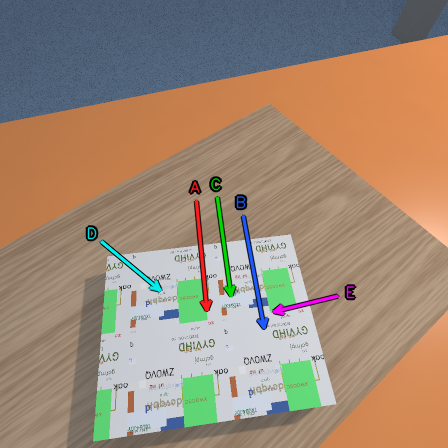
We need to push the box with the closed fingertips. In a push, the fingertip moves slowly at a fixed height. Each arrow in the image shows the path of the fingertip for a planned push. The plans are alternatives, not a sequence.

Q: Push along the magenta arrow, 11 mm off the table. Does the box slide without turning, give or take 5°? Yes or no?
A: Yes

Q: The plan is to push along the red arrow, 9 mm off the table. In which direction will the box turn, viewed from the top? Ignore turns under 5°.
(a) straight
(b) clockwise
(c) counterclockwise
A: a
